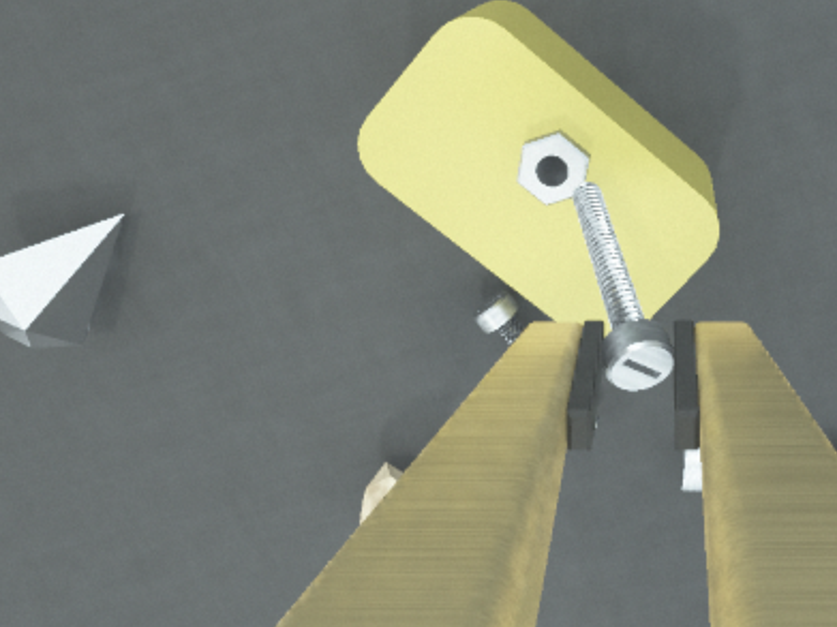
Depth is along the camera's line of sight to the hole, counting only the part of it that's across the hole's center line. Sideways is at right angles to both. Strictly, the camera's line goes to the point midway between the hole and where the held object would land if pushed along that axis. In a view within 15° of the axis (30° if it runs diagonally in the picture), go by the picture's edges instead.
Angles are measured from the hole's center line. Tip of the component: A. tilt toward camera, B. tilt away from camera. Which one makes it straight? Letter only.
B
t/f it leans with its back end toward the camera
false
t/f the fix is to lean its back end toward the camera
true
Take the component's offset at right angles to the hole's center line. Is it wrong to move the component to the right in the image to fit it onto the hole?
Yes
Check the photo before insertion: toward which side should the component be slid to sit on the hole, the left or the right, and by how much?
The left, 5.4 mm
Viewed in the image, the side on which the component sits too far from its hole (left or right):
Right
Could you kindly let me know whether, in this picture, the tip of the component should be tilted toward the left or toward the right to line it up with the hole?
The tip should be tilted toward the right.
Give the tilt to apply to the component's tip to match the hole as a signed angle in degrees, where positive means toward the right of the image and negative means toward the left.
+22°
